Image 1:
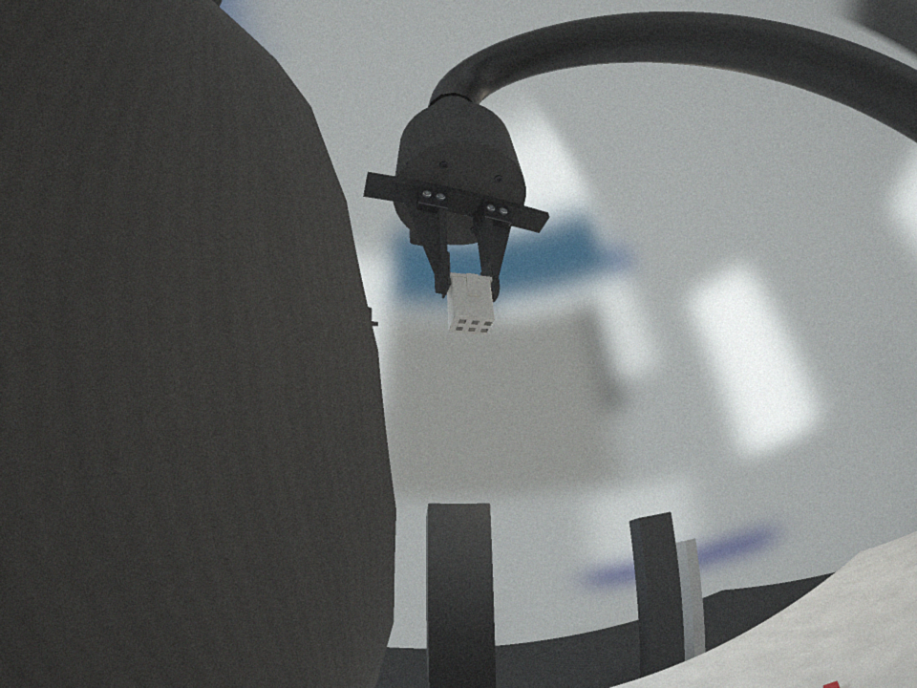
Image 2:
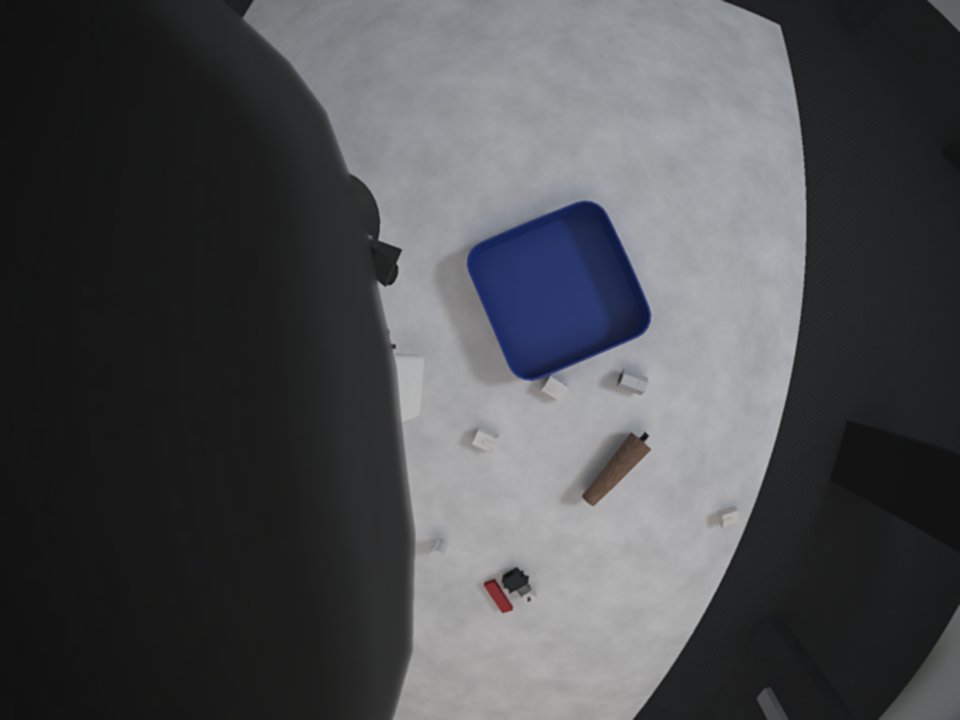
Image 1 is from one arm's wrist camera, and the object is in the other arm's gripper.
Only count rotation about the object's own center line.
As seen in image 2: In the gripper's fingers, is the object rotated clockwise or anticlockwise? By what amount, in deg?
clockwise, 5.4°

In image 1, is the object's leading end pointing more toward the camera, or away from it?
toward

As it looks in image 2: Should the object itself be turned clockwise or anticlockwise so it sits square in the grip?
anticlockwise
